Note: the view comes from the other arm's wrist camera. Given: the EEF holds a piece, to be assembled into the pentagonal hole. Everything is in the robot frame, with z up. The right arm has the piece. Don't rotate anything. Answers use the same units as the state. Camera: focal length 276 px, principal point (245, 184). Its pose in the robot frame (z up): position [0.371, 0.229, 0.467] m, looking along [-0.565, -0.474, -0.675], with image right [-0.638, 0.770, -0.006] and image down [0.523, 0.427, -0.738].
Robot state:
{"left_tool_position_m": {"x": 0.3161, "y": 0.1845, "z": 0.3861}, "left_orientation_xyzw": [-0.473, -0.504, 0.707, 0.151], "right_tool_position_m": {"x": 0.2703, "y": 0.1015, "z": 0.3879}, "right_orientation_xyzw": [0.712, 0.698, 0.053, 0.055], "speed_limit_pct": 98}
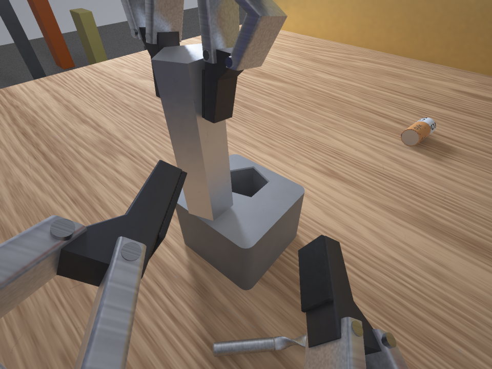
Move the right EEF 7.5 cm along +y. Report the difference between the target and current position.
{"x": 0.0000, "y": 0.0750, "z": 0.0000}
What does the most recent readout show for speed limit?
98%
